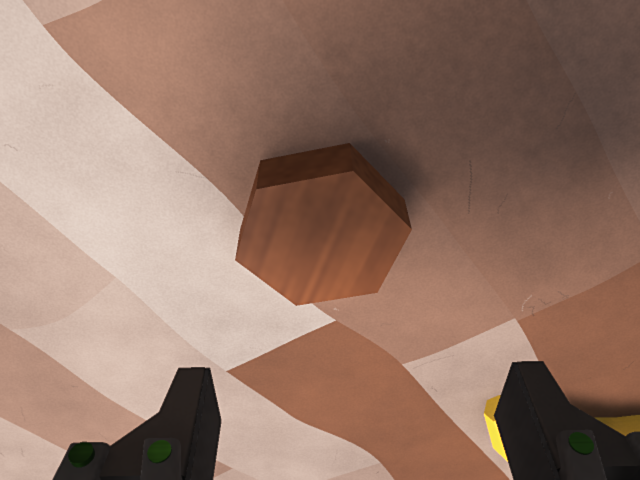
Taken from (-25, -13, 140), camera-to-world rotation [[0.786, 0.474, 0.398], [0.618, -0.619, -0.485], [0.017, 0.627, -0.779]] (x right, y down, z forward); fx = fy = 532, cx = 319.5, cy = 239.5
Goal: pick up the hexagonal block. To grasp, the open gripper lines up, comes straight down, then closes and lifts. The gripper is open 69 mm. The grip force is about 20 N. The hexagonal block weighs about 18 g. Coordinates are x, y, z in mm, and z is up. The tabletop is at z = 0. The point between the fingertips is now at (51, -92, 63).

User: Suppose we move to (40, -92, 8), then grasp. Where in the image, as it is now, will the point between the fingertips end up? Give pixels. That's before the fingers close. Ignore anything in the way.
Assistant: (321, 229)

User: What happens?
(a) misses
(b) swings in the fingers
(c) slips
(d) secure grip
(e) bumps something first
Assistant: d

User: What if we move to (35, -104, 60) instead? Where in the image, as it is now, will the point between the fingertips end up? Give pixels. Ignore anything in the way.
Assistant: (280, 382)

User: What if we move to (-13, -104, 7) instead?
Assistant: (148, 165)

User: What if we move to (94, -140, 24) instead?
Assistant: (355, 406)

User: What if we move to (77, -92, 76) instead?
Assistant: (446, 479)

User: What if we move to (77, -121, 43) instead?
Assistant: (358, 410)

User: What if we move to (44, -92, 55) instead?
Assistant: (337, 354)

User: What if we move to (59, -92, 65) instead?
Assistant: (385, 412)

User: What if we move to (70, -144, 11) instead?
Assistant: (299, 358)
